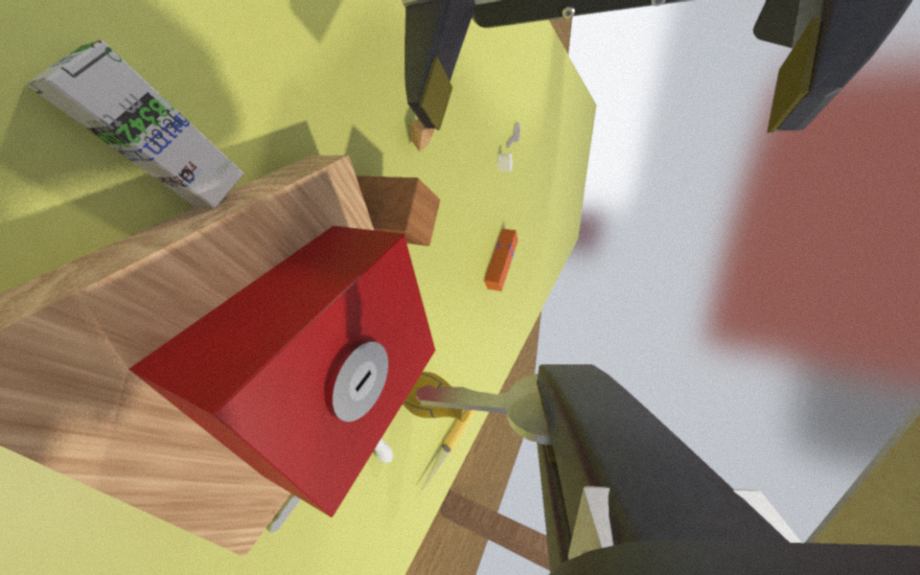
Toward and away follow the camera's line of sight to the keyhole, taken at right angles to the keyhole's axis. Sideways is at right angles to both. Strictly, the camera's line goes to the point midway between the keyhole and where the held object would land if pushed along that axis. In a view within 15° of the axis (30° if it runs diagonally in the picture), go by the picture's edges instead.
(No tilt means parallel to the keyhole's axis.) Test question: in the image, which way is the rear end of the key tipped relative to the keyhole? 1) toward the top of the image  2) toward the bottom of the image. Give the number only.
1

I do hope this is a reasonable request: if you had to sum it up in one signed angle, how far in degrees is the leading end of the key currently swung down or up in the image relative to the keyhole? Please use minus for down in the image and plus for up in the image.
-12°

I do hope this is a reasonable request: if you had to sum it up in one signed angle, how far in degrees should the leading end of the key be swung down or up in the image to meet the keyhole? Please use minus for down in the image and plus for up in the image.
+12°

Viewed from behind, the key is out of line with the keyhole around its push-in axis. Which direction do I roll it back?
Counterclockwise

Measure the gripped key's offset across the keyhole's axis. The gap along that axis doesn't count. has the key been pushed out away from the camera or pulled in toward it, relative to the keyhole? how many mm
pushed out away from the camera, 1.0 mm

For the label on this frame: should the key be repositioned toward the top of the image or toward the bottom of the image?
Bottom

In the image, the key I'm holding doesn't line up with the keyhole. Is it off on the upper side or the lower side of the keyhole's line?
upper

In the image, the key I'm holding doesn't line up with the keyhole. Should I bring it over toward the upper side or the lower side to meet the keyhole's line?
lower
